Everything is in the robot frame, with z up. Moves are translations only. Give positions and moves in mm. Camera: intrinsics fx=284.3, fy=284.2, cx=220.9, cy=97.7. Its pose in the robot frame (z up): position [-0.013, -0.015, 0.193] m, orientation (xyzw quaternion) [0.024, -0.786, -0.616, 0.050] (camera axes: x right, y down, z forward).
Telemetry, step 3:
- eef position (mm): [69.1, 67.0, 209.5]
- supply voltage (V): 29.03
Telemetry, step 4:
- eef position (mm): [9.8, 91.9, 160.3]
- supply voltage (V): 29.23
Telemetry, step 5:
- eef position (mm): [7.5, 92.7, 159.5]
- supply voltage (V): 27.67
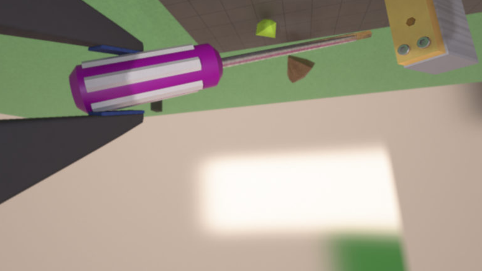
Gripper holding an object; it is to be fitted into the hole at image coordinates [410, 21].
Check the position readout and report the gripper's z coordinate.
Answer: 159.5
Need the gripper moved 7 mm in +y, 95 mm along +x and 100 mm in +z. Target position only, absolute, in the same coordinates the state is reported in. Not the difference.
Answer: [102.5, 99.7, 259.5]
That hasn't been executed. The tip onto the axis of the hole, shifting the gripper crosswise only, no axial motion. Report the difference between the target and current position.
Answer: [-6.7, -15.8, 0.4]
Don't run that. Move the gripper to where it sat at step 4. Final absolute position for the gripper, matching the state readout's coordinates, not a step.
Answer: [9.8, 91.9, 160.3]
